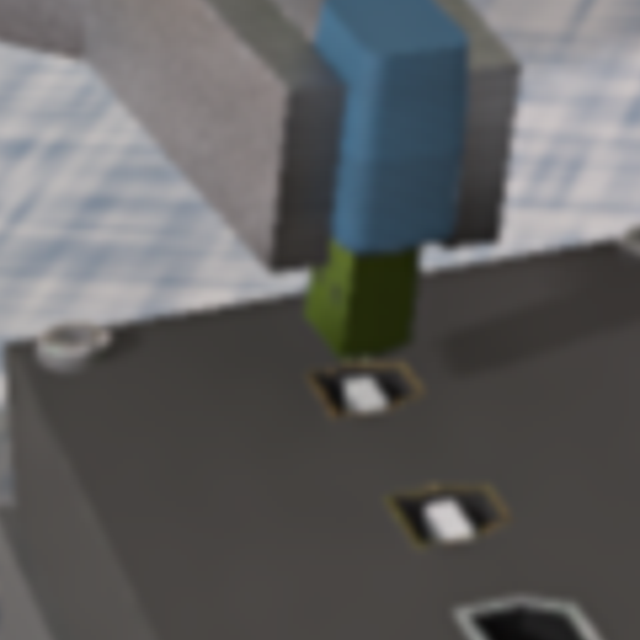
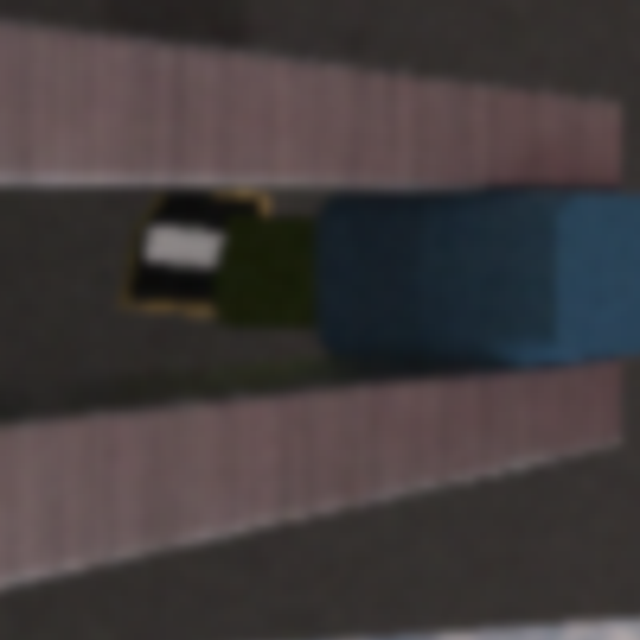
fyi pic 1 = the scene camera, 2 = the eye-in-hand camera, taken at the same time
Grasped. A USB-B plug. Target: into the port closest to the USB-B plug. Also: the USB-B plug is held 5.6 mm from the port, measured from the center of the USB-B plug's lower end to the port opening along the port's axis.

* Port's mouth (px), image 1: (366, 387)
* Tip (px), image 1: (360, 335)
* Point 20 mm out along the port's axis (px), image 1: (355, 177)
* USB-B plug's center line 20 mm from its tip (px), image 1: (383, 132)
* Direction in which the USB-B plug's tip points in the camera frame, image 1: [-0.12, 0.91, 0.39]
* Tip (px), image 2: (267, 269)
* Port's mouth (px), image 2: (204, 249)
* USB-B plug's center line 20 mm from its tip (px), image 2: (494, 273)
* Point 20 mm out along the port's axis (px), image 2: (383, 284)
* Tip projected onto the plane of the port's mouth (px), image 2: (219, 259)
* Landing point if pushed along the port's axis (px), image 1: (363, 393)
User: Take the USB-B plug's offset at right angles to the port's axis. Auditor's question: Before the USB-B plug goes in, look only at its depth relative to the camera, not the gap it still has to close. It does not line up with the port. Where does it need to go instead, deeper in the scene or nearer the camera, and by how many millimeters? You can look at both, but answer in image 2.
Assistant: Nearer the camera, 1.2 mm
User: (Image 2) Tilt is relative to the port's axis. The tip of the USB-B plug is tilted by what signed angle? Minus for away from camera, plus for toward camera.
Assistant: +7°
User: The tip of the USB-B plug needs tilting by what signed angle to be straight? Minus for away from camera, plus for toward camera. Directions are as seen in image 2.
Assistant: -7°
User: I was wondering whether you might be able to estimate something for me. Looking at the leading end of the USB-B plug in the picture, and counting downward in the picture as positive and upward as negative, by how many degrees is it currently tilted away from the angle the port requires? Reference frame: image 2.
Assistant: +7°
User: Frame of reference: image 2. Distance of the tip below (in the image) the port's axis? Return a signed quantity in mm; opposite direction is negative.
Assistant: 0.5
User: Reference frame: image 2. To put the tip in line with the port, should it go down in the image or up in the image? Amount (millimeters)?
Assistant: Up, 0.5 mm
